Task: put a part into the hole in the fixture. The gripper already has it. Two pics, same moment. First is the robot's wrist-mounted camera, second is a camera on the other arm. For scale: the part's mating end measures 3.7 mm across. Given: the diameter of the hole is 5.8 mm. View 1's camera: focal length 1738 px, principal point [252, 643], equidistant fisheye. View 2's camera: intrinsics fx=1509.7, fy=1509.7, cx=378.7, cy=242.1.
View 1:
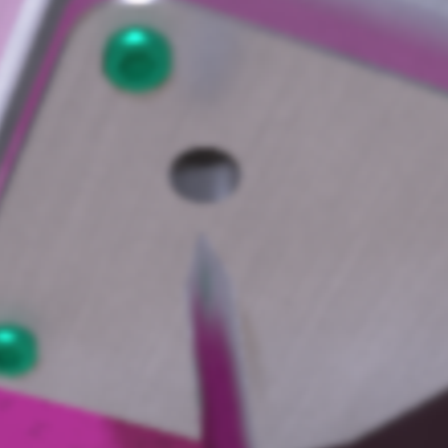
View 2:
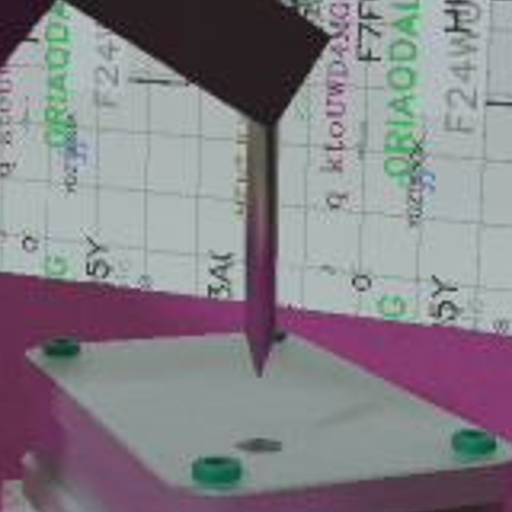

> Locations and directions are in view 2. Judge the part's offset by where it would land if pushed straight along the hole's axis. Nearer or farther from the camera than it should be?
nearer
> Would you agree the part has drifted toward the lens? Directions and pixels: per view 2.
Yes
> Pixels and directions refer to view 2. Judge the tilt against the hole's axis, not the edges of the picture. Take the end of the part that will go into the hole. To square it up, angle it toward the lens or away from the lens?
Away from the lens
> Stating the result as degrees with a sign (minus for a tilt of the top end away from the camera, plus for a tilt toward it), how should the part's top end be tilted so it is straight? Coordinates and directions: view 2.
+6°
